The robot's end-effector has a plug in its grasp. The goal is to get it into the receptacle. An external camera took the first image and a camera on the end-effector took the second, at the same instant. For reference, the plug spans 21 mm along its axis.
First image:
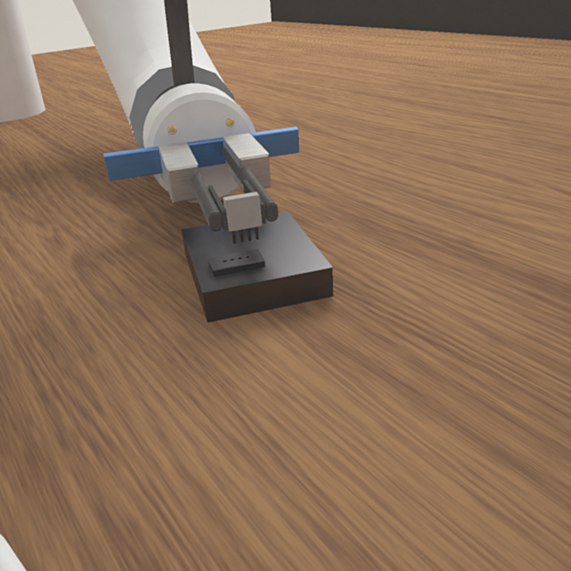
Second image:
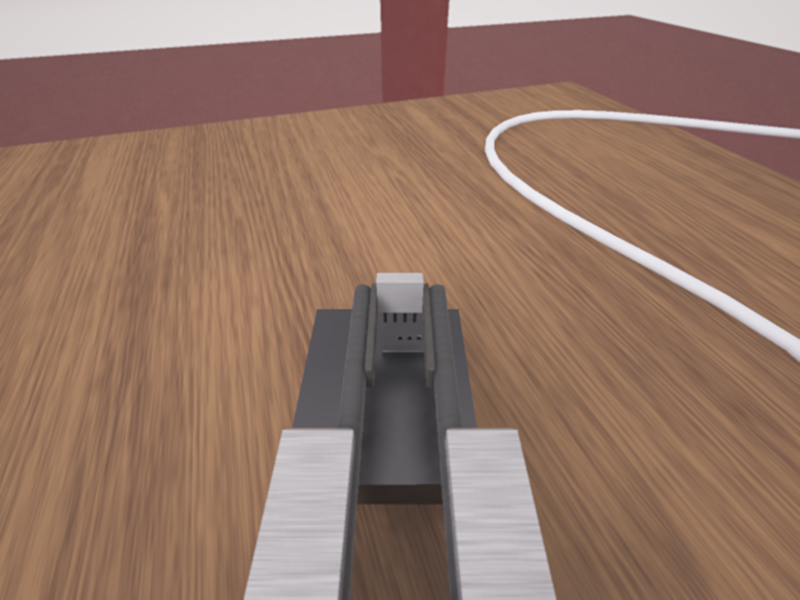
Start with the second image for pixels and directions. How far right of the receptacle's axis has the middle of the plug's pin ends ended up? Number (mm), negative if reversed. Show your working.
Lower end at [399, 321], receptacle at [414, 337]
Gap along the axis ≈ 8.1 mm
Pushed straight in, it lands at [399, 336]
Its miss has a component of 14.4 px left
Scale that way ≈ 2.68 px/mm
Offset = 14.4 / 2.68 = 5.4 mm
Answer: -5.4
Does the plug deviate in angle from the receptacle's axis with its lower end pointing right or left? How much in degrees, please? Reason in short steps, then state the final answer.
Lower end at [399, 321]
20 mm back along its center line: [400, 279]
If it were straight, that would be at [399, 278]
The difference has a component of 0.1 px right
At about 3.08 px/mm, that's 0.1 / 3.08 = 0.0 mm
Its tail end leans asin(0.0 / 20) = 0° that way
Answer: 0 deg
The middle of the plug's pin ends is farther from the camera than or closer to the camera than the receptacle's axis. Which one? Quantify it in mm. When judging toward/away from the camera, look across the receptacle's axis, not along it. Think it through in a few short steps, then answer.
The second image: lower end at [399, 321], receptacle at [414, 337]
The first image: lower end at [246, 241], receptacle at [236, 258]
Let g be the gap along the axis, d the offset away from the second image's camera, and s the offset to the right in the second image
s ≈ -5.3 mm
In the second image it looks 5.7 mm out along the axis: 0.66 g + 0.75 d + 0.02 s = 5.7
In the first image it looks 7.3 mm out along the axis: 0.89 g - 0.44 d - 0.06 s = 7.3
Solving: g = 8.1 mm, d = 0.6 mm
Answer: 0.6 mm farther
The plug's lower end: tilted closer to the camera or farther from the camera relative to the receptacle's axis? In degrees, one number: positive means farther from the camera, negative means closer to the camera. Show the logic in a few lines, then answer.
Lower end at [399, 321]
20 mm back along its center line: [400, 279]
If it were straight, that would be at [399, 278]
The difference has a component of 1.1 px closer to the camera
At about 2.0 px/mm, that's 1.1 / 2.0 = 0.6 mm
Its tail end leans asin(0.6 / 20) = 2° that way, so its lower end points farther from the camera
Answer: 2
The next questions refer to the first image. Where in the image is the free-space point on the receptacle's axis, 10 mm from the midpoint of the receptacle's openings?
[233, 238]
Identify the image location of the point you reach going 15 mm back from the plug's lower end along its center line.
[242, 209]
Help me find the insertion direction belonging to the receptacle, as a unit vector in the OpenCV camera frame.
[0.06, 0.87, 0.50]
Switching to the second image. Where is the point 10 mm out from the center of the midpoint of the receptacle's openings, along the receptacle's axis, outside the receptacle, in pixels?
[414, 319]
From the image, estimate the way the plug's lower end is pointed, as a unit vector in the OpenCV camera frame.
[0.00, 0.71, 0.71]
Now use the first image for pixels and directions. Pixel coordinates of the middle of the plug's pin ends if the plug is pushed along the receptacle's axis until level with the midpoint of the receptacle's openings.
[247, 257]
